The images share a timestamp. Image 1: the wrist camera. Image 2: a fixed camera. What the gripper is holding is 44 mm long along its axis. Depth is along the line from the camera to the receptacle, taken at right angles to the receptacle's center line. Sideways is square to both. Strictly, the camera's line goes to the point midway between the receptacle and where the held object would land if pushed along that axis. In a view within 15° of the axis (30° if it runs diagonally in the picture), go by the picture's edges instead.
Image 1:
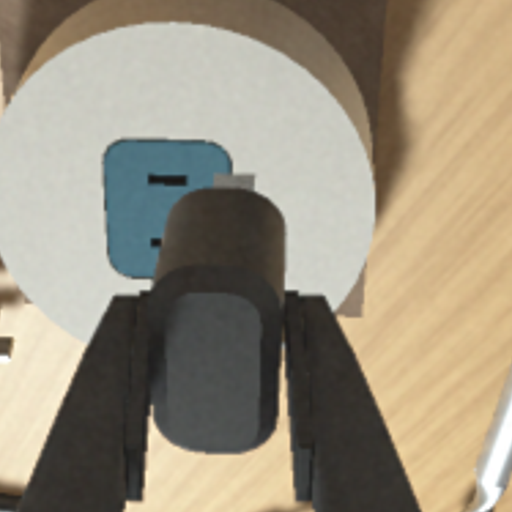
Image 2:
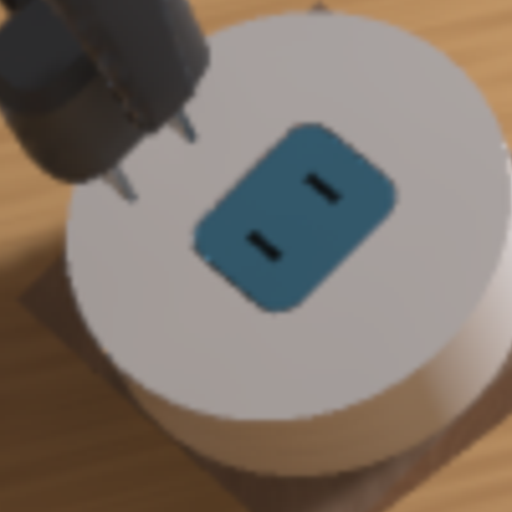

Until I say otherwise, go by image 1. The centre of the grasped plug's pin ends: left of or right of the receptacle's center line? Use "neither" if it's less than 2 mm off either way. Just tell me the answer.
right

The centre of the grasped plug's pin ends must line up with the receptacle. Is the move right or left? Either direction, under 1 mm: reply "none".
left

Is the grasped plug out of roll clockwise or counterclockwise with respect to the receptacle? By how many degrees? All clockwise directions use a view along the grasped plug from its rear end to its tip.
0 degrees

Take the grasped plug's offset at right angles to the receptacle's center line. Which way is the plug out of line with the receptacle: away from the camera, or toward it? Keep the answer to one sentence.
It is out of line toward the camera.

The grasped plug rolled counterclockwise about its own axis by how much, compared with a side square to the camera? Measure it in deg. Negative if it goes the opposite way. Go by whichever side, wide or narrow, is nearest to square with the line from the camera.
6
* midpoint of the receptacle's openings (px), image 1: (168, 212)
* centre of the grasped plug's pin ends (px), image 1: (234, 213)
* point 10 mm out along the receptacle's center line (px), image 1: (162, 240)
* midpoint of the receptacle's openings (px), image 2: (293, 216)
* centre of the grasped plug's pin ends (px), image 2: (151, 160)
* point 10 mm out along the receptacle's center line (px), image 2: (278, 187)
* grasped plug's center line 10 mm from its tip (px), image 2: (134, 129)
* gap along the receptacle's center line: 20.0 mm
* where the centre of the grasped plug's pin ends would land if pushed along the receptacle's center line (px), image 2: (184, 219)
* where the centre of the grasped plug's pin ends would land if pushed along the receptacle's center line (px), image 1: (242, 157)
